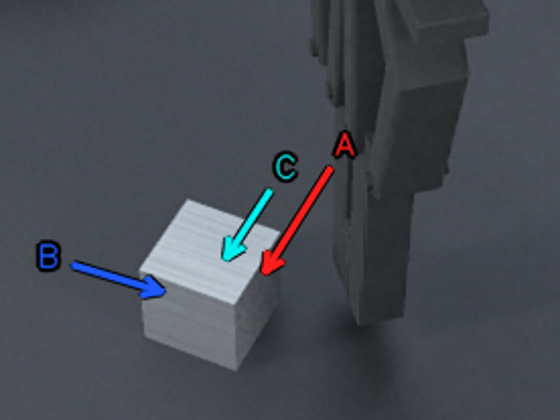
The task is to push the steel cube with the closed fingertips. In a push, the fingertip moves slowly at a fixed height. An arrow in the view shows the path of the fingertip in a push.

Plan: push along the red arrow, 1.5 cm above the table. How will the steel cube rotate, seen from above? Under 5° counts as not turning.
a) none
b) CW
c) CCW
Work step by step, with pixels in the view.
The push goes from (329, 169) to (265, 271).
In the view, it goes mostly down.
The center of mass is at (211, 284). Projected to the push's height, it's at (211, 279).
The push's line passes right of the center of mass.
Pushing down, right of the center of mass, turns it clockwise.
Answer: b
